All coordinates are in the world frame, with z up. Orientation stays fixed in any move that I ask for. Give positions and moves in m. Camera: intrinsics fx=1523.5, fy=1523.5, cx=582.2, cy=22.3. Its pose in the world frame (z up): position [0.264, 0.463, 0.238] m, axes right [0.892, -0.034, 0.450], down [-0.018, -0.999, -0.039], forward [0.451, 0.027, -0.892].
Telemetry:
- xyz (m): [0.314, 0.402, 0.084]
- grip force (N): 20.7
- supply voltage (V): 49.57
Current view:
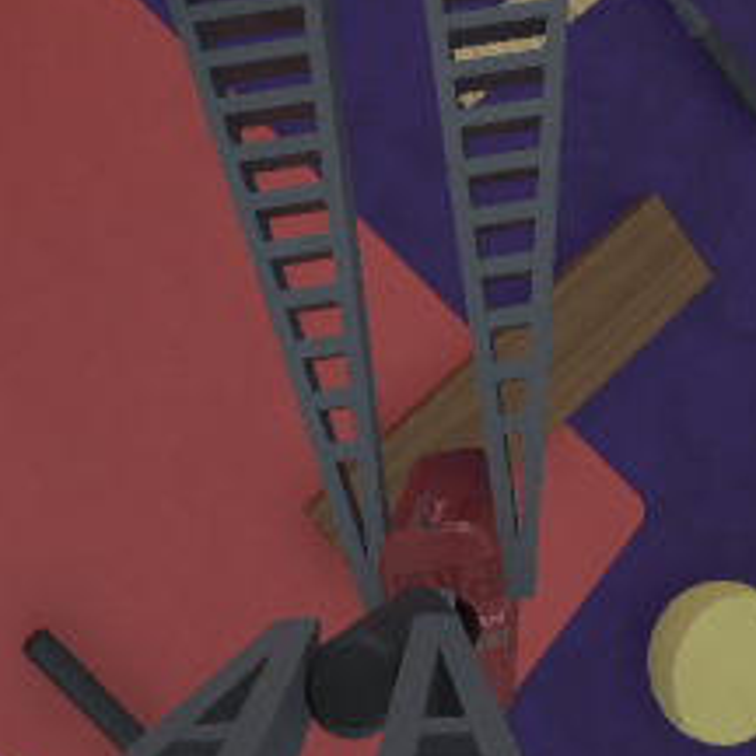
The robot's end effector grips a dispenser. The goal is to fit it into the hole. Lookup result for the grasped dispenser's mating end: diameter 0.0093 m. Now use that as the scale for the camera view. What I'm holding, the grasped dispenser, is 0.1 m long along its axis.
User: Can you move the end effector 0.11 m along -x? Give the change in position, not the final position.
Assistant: [-0.110, 0.000, 0.000]
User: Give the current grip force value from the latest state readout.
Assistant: 20.7 N
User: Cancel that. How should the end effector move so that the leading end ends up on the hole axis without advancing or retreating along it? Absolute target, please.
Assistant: [0.314, 0.397, 0.084]
